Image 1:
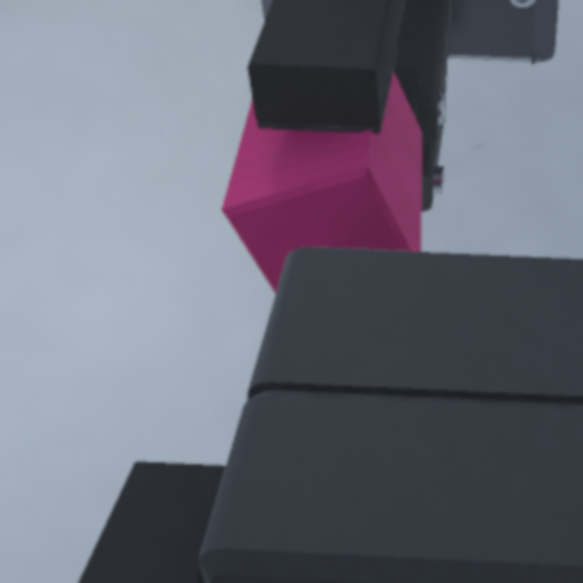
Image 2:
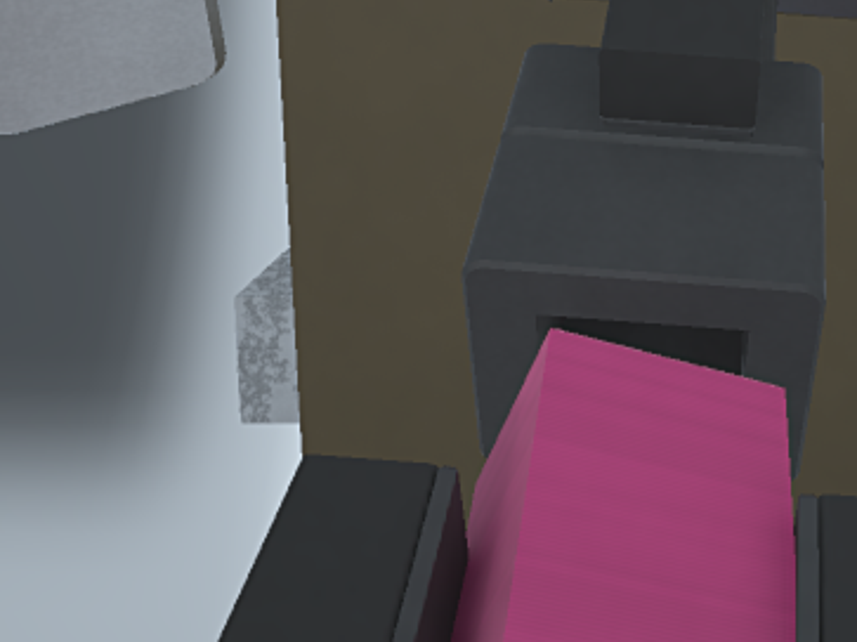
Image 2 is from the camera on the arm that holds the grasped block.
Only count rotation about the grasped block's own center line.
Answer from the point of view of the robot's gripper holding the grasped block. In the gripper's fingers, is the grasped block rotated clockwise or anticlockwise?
Clockwise
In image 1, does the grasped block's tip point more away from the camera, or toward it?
Toward
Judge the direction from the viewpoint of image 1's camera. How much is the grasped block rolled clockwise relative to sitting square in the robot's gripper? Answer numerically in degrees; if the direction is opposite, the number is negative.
-19
